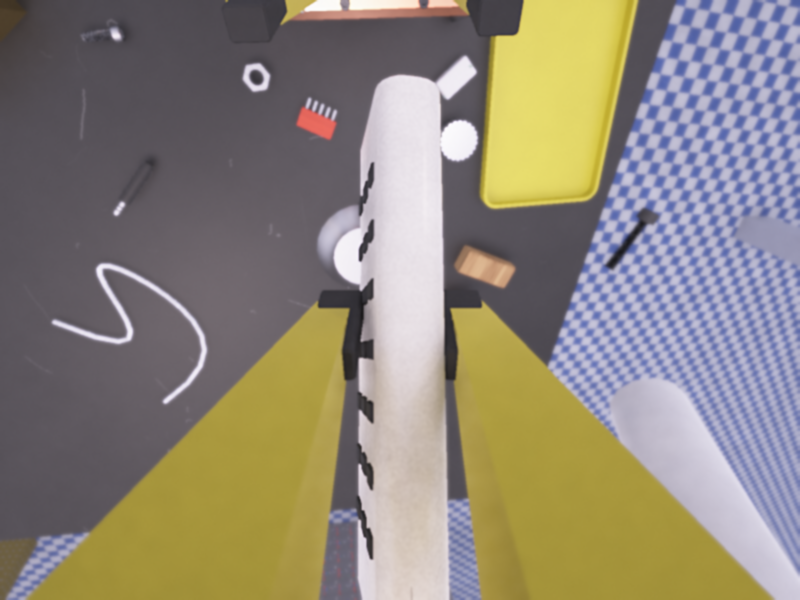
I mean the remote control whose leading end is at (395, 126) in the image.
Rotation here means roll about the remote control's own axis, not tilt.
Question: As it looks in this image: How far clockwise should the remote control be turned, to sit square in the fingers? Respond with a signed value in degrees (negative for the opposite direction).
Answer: -12

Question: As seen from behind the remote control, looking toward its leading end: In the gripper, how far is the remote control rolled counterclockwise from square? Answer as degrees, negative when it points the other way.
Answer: -12

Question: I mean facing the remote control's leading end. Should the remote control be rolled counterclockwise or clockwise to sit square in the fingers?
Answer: clockwise
